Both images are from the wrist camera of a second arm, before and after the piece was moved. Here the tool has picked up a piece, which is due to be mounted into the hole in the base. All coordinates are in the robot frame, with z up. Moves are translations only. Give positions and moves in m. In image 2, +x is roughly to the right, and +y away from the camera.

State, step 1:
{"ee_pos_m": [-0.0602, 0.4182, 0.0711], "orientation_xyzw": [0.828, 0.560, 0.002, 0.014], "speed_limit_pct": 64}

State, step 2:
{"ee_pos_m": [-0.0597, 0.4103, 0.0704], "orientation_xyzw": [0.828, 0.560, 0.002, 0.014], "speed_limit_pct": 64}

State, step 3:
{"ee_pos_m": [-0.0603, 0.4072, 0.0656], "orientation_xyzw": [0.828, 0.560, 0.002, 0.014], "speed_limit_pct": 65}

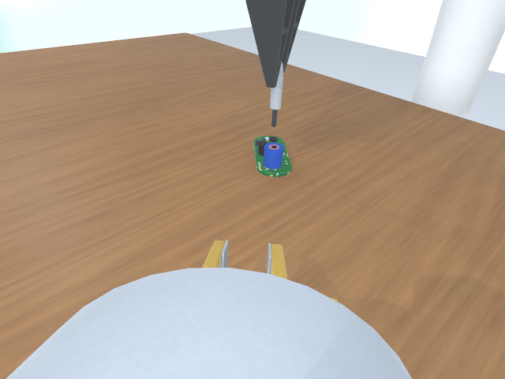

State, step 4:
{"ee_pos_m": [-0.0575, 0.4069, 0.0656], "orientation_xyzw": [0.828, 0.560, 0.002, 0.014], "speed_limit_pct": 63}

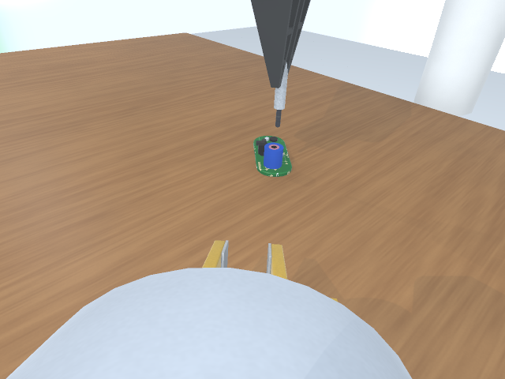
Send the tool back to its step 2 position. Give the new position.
[-0.0597, 0.4103, 0.0704]

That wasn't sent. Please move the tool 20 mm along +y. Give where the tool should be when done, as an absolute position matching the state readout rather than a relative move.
[-0.0575, 0.4269, 0.0656]
